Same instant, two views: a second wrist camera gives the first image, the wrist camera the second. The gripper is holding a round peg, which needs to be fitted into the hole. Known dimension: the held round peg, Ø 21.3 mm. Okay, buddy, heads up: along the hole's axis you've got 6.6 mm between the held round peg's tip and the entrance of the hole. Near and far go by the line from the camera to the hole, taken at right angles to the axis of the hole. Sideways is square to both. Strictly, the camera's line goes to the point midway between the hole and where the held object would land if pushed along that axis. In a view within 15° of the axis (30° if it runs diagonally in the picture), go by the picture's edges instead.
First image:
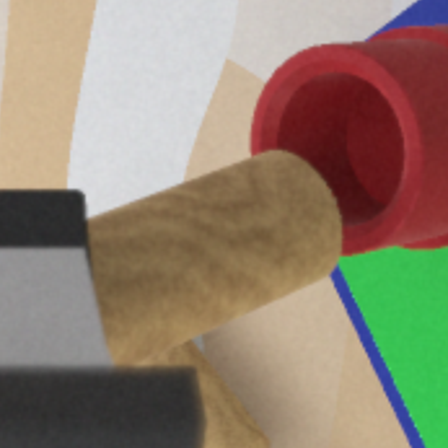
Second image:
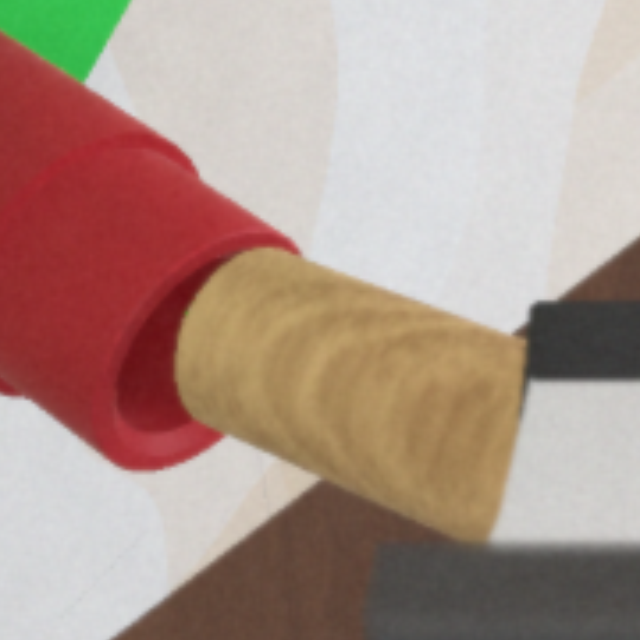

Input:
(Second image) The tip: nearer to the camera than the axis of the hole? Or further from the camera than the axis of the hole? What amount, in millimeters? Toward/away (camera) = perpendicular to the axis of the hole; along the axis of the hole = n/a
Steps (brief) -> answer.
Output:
The second image: tip at (235, 333), hole at (208, 353)
The first image: tip at (299, 213), hole at (329, 150)
Let g be the gap along the axis, d the offset away from the second image's camera, and s the offset downward in the second image
s ≈ -3.6 mm
In the second image it looks 1.0 mm out along the axis: 0.84 g + 0.54 d + 0.01 s = 1.0
In the first image it looks 8.8 mm across the axis (down is positive): -0.99 d - 0.15 s = 8.8
Solving: g = 6.6 mm, d = -8.3 mm
Answer: nearer, 8.3 mm
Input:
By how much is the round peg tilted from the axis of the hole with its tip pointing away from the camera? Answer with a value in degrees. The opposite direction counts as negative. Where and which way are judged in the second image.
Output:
9
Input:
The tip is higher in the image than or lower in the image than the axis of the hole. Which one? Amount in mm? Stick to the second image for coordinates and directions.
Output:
higher, 3.6 mm
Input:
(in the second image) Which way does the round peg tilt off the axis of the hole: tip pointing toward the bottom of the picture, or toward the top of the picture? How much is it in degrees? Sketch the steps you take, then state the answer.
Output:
Tip at (235, 333)
30 mm back along its center line: (443, 418)
If it were straight, that would be at (434, 472)
The difference has a component of 48.0 px toward the top of the picture
At about 9.62 px/mm, that's 48.0 / 9.62 = 5.0 mm
Its rear end leans asin(5.0 / 30) = 10° that way, so its tip points toward the bottom of the picture
Answer: down, 10°
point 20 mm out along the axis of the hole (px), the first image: (243, 163)
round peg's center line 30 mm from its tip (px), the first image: (147, 275)
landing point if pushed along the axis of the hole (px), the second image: (194, 305)
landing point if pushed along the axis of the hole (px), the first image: (326, 207)
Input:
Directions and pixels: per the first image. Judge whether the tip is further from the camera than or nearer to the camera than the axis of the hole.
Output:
further
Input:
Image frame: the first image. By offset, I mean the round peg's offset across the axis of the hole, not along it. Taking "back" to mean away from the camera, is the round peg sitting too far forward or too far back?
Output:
too far back
